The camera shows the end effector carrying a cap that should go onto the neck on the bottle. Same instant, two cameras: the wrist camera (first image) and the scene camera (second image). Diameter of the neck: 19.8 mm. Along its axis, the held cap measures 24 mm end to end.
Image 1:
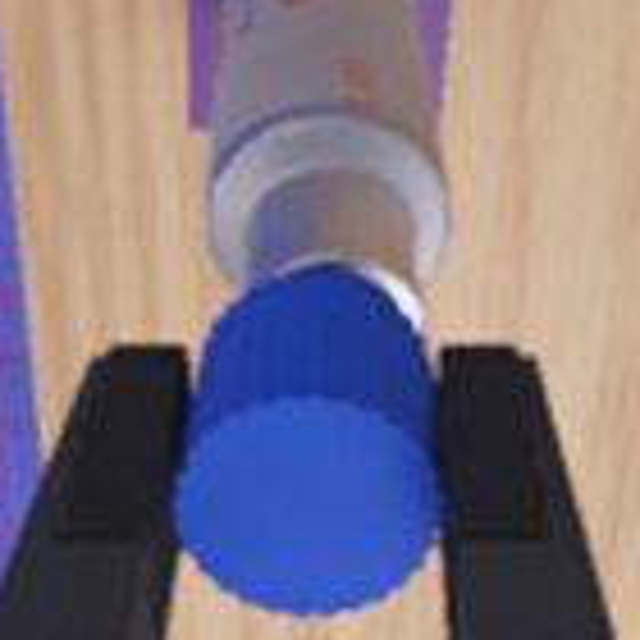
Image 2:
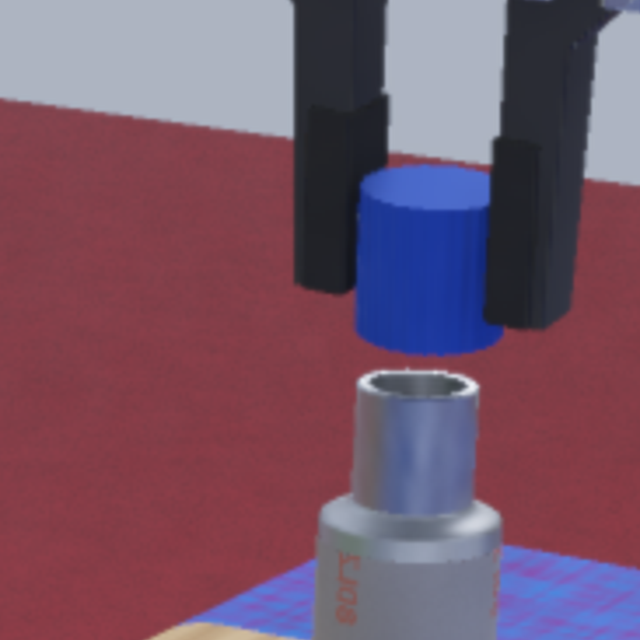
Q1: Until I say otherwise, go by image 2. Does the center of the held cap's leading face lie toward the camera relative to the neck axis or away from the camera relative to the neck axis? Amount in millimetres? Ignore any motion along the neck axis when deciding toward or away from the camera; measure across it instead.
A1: 2.4 mm toward
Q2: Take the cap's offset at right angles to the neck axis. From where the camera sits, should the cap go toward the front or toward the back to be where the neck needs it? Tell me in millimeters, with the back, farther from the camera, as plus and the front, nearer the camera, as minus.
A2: +2.4 mm
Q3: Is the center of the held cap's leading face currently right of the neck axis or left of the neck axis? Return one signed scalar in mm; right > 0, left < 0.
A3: 1.2
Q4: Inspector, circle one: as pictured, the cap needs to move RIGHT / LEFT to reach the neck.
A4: Left
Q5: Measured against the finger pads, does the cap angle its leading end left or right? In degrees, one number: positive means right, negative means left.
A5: 0
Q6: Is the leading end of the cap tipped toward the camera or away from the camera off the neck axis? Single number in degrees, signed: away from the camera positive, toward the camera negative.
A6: 7
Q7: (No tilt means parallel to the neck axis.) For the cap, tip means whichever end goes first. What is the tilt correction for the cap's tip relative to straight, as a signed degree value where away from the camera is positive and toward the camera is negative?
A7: -7°
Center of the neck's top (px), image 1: [334, 333]
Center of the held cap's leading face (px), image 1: [316, 374]
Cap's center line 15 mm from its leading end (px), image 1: [311, 456]
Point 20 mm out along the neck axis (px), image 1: [339, 453]
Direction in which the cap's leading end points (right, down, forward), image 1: [0.00, -0.48, 0.88]
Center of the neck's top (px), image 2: [418, 383]
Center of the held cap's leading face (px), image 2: [428, 330]
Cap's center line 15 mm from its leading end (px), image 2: [433, 241]
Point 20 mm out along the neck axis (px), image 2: [424, 261]
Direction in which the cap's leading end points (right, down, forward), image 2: [-0.06, 0.97, 0.22]
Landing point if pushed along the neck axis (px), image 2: [425, 387]
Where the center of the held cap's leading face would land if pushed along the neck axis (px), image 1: [314, 321]
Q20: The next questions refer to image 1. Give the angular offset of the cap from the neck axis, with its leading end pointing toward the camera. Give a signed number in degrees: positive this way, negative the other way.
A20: -7
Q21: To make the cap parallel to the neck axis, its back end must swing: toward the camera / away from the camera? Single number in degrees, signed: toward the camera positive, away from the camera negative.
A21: -7
